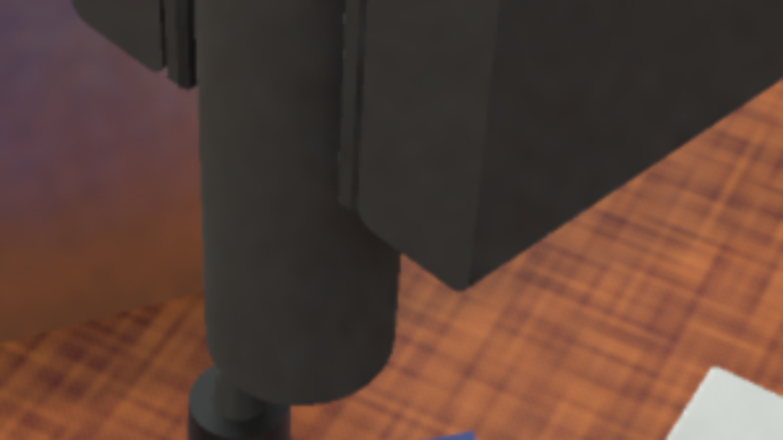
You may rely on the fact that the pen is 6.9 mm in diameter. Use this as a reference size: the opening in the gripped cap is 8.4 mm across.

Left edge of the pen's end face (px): (222, 346)
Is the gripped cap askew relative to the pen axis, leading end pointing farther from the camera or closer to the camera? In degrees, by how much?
0 deg
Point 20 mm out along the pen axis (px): (240, 101)
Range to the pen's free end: 12.2 cm
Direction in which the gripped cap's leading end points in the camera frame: [-0.03, 0.68, 0.73]
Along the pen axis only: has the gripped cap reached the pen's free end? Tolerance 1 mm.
Yes
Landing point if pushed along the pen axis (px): (300, 337)
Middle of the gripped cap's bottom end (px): (300, 335)
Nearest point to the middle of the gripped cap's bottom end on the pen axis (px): (239, 344)
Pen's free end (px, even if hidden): (239, 346)
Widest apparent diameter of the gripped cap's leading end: 189 px
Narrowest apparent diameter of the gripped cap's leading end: 142 px
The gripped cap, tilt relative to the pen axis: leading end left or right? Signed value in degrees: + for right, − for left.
1
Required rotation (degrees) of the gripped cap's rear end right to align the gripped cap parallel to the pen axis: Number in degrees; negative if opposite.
1
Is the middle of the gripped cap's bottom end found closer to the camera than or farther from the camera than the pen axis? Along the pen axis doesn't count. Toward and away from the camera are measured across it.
Farther
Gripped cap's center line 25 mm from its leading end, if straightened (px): (312, 17)
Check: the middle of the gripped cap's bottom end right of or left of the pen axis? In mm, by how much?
Right, 3.6 mm
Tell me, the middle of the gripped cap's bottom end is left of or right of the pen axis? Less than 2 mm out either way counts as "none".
Right
